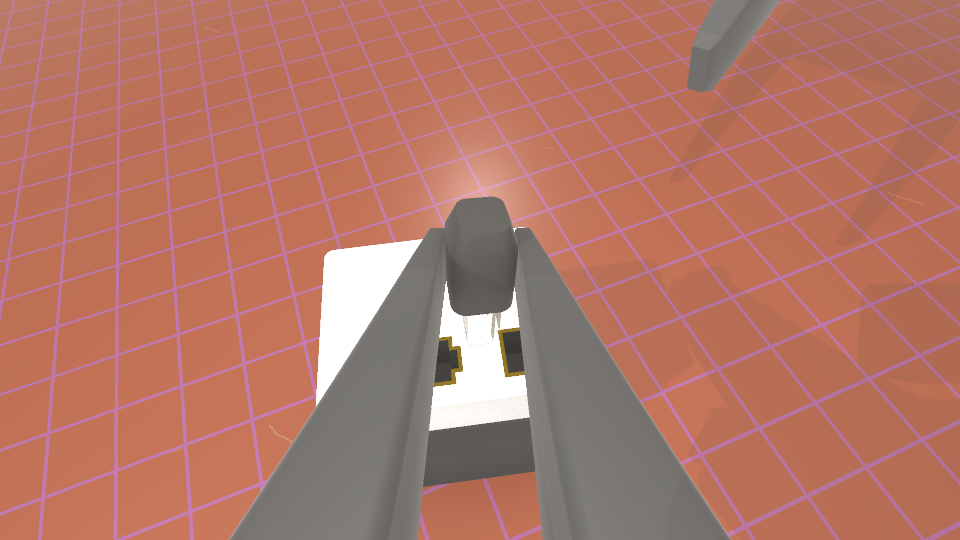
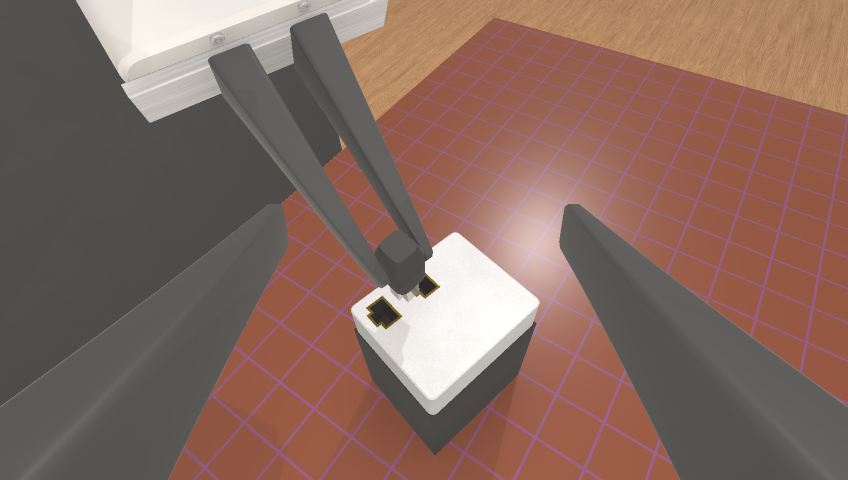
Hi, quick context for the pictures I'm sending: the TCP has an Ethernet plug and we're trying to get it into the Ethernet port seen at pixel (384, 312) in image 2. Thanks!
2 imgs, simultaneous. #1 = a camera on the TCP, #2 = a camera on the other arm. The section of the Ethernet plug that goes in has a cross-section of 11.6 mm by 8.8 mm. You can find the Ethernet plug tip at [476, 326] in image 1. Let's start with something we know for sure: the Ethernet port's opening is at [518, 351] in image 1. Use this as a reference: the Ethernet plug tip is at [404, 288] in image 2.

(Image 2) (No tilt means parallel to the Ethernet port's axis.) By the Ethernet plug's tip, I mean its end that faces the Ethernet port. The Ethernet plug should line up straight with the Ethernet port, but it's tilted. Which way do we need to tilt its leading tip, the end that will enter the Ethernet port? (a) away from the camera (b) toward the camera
b
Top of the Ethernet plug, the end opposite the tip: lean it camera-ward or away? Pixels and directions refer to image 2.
Away
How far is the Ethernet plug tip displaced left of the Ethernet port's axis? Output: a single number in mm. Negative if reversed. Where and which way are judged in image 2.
-11
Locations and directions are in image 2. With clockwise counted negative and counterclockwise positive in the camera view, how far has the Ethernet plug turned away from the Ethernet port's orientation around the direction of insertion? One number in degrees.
+2°
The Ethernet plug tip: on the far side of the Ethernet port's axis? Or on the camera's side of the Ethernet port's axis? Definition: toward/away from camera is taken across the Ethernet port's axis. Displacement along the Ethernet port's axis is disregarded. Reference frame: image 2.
Far side
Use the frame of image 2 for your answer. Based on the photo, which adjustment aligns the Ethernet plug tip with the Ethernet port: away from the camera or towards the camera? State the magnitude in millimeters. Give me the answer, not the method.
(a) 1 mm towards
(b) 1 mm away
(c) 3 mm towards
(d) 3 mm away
c
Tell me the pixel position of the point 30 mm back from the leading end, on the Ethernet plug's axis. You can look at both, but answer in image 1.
[480, 245]
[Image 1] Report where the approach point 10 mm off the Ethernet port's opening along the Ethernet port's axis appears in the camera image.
[518, 334]
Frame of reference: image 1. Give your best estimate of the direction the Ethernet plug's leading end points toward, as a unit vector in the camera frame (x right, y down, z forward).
[-0.03, 0.67, 0.74]
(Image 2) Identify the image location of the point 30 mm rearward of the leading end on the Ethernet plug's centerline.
[399, 257]
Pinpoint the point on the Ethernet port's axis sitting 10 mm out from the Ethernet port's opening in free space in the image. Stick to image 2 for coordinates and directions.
[381, 300]
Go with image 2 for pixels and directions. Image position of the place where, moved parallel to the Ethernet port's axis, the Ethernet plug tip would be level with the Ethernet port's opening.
[406, 302]
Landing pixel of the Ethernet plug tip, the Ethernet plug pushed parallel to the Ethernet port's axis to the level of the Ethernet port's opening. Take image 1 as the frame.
[478, 346]
